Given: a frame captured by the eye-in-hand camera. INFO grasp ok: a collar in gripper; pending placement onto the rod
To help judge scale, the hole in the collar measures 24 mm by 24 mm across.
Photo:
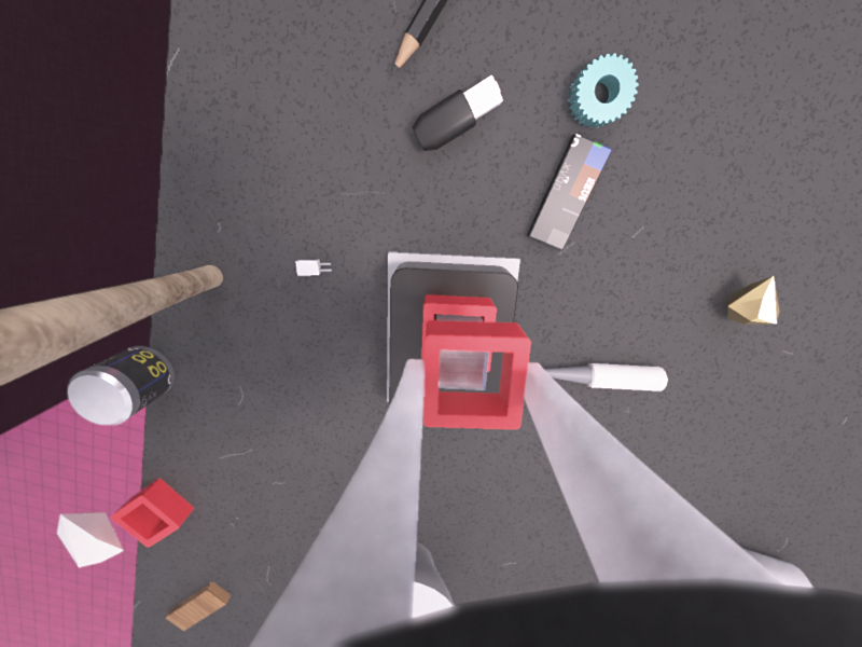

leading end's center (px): [470, 363]
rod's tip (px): [461, 367]
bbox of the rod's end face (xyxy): [438, 346, 485, 388]
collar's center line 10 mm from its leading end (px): [472, 375]
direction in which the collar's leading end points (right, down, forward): [0.01, -0.31, 0.95]
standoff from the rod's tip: 5.7 mm
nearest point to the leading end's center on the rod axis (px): [462, 374]
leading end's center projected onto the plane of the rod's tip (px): [468, 357]

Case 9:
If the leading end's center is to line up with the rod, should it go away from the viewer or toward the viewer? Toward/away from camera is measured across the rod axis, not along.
away

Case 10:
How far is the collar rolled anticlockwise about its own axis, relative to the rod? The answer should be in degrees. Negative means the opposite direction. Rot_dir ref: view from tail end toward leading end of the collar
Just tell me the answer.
+1

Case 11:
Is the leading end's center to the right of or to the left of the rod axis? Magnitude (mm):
right, 3.4 mm

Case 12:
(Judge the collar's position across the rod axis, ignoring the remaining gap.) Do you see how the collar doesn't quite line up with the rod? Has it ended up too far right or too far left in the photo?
It's ended up too far right.

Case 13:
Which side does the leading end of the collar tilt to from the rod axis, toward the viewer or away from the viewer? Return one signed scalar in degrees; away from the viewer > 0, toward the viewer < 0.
+1
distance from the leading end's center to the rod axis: 5.2 mm
